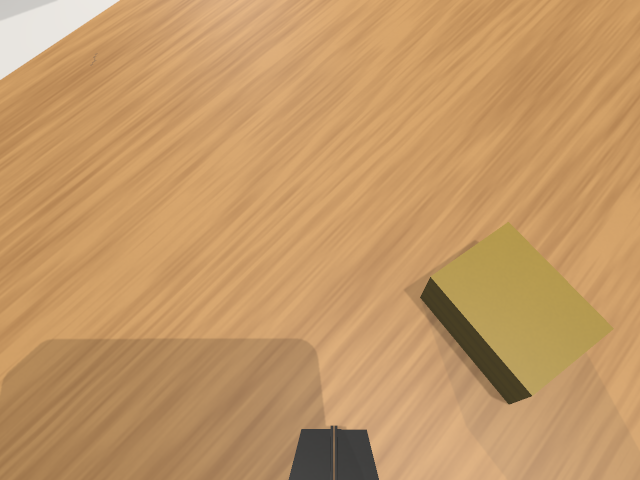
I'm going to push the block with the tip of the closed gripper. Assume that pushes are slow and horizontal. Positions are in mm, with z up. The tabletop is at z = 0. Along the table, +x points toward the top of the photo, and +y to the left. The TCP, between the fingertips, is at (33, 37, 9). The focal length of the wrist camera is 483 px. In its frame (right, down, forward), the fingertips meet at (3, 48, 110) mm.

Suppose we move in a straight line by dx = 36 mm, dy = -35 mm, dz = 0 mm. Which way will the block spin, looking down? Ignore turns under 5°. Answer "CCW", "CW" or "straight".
CW
